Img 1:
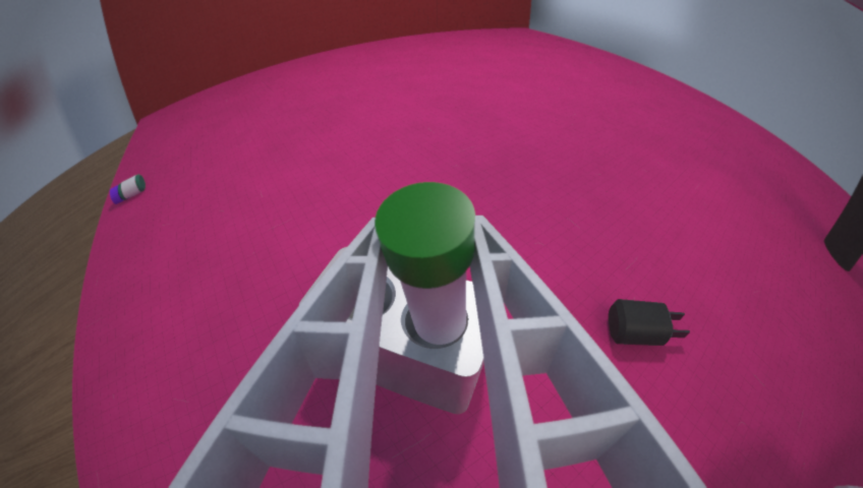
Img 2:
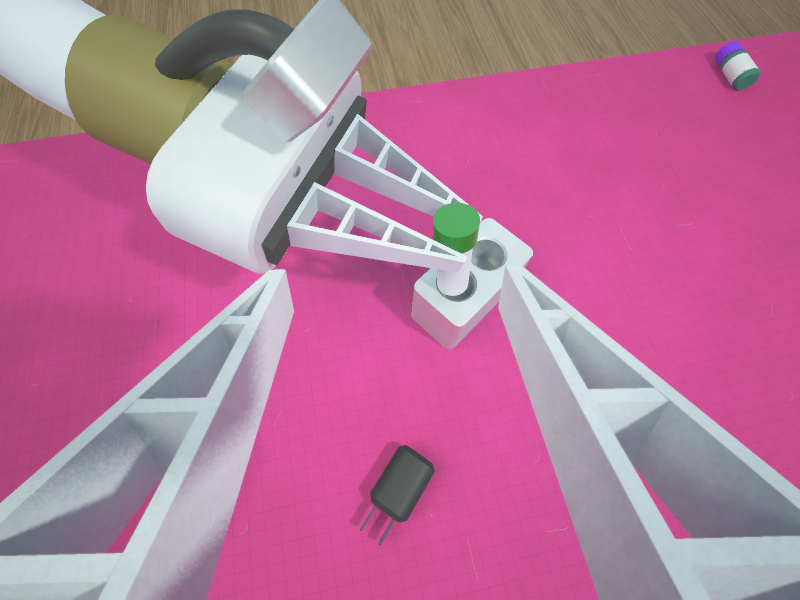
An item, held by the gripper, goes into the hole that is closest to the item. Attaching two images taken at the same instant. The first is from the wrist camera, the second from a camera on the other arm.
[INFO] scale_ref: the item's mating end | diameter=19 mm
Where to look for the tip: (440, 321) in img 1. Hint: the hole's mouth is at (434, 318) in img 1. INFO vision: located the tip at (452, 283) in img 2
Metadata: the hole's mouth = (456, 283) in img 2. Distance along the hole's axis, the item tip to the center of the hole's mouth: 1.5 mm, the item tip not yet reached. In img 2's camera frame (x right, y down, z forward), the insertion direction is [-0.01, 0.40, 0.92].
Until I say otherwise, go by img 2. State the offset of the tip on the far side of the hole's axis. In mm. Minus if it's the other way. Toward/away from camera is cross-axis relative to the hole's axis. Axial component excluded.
-1.8
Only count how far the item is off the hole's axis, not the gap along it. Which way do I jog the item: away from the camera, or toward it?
away
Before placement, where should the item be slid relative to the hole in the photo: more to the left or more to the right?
It should be slid more to the right.
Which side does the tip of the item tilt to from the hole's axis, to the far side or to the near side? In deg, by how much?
5° to the near side
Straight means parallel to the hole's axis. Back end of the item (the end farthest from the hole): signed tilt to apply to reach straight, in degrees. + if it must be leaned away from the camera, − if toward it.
-5°
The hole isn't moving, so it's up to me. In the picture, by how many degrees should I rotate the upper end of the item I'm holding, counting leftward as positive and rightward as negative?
-7°
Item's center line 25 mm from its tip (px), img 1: (435, 287)
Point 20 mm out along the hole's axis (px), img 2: (461, 267)
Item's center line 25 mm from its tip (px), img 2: (454, 258)
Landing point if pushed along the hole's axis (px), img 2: (452, 284)
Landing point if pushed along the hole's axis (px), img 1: (440, 323)
